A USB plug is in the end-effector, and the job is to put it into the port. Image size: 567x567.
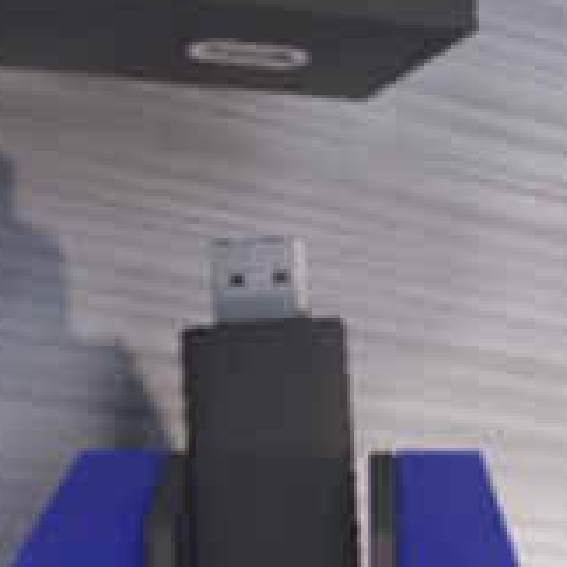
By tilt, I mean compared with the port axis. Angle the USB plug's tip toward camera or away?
away
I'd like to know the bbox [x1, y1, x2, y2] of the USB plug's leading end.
[208, 236, 305, 244]
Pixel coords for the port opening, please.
(248, 54)
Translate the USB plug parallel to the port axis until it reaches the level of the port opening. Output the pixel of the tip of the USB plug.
(253, 66)
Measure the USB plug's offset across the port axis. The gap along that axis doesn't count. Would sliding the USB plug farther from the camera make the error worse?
Yes
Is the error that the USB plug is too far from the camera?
Yes
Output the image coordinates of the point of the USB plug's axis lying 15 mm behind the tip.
(268, 418)
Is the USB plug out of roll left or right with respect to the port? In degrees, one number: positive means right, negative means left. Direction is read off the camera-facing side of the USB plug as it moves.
-25
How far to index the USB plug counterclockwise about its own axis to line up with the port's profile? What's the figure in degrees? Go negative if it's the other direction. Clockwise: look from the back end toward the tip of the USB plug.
-25
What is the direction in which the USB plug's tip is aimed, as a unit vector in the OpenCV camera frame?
[-0.07, -0.99, 0.08]
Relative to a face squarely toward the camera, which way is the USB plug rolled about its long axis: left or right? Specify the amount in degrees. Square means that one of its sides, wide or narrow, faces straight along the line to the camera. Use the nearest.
4 degrees left
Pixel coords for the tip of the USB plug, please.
(256, 240)
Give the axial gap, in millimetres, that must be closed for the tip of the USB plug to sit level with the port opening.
15.4 mm
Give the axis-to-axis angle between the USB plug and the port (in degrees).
6
